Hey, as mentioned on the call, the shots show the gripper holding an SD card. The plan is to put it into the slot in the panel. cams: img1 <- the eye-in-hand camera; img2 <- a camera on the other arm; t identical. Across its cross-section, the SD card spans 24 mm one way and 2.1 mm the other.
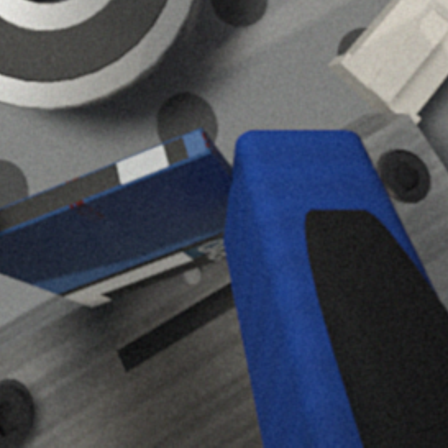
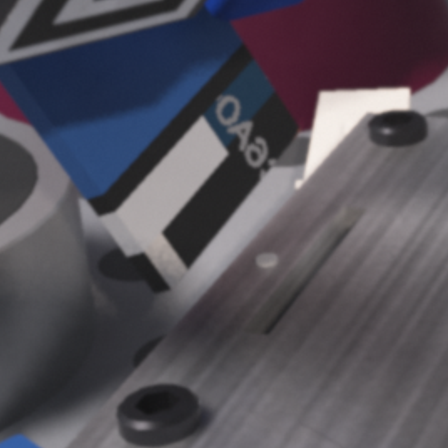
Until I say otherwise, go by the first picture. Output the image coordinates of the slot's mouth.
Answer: (208, 308)

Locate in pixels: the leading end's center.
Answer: (181, 263)

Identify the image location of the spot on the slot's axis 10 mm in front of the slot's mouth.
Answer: (217, 336)

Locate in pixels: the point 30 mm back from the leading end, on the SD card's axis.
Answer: (82, 197)

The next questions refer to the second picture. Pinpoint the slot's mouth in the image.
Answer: (308, 266)

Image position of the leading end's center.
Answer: (232, 208)

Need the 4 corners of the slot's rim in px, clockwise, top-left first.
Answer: (343, 207), (367, 209), (268, 334), (241, 331)

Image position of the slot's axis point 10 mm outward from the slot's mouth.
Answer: (299, 164)

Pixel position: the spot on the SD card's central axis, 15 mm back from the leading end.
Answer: (138, 71)

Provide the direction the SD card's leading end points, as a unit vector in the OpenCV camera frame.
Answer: [0.47, 0.80, 0.37]

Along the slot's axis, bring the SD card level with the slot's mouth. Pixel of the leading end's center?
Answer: (238, 261)

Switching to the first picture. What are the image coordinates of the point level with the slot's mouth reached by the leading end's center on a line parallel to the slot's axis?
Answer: (179, 253)

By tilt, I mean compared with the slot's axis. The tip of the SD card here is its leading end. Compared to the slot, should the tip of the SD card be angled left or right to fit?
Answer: Left.

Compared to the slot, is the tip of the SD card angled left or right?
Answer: Right.

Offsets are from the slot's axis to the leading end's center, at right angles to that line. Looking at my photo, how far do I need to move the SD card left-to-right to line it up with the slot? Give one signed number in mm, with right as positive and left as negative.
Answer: +3 mm

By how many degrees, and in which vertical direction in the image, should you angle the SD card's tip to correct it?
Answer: 19° up

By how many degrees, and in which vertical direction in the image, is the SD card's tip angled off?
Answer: 19° down

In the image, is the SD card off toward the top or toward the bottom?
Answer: Top

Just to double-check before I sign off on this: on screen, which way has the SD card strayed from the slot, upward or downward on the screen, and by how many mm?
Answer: Upward, 6 mm

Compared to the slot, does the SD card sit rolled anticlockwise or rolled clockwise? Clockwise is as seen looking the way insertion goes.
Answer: clockwise

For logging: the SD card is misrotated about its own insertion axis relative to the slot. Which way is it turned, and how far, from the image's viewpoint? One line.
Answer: clockwise 9 degrees

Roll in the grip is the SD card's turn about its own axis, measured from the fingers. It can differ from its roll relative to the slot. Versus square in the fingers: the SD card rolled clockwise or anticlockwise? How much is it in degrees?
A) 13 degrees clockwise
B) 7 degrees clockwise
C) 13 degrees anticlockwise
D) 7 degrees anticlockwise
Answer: C
